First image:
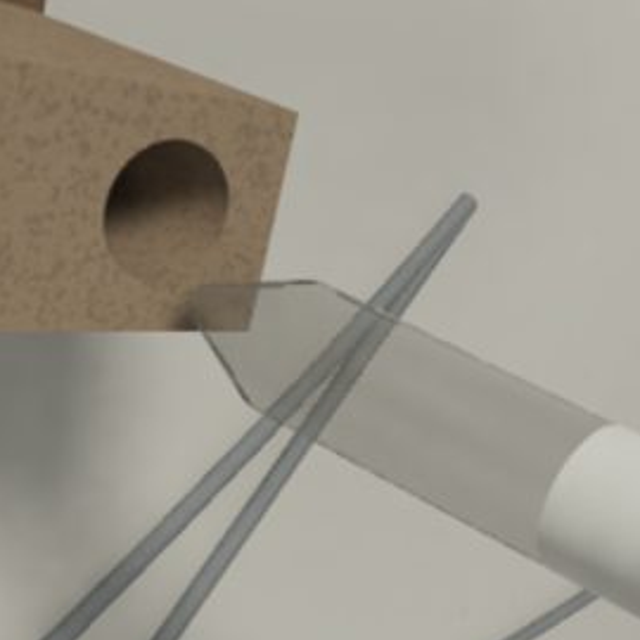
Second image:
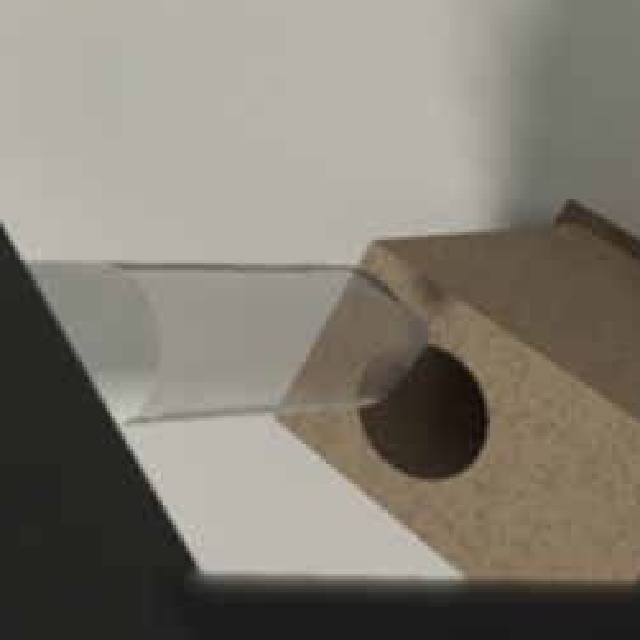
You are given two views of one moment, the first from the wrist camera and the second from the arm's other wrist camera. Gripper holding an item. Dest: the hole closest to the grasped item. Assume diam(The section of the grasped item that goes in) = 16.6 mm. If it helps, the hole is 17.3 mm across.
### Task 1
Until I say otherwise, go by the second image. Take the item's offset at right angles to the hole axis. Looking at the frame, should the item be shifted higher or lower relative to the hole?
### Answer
Lower

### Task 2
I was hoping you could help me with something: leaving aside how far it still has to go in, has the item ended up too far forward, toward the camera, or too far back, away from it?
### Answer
forward

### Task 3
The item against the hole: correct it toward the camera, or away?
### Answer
away

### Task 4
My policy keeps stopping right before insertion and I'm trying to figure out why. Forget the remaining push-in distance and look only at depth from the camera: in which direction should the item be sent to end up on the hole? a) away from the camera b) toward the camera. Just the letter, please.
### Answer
a

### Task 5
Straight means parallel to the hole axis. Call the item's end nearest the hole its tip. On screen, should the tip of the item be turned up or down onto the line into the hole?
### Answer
up
